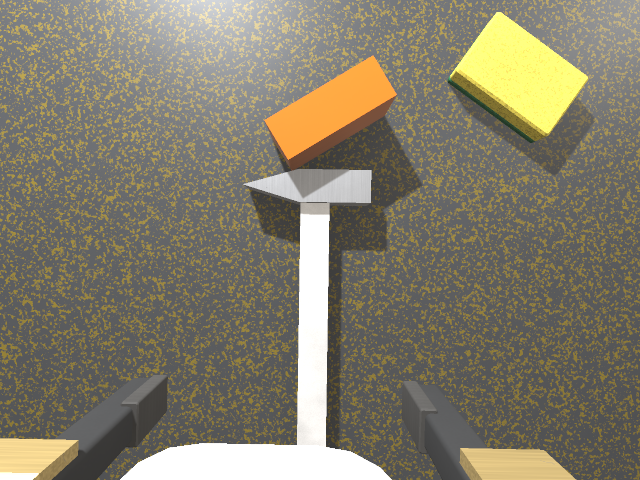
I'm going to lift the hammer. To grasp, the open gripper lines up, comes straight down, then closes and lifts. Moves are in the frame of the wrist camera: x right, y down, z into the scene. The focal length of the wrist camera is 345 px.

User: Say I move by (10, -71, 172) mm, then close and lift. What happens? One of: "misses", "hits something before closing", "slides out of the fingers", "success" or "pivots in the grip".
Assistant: success

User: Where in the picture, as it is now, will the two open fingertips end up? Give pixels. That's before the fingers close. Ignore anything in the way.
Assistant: (261, 233) and (368, 237)

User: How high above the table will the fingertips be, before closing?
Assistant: 13 mm
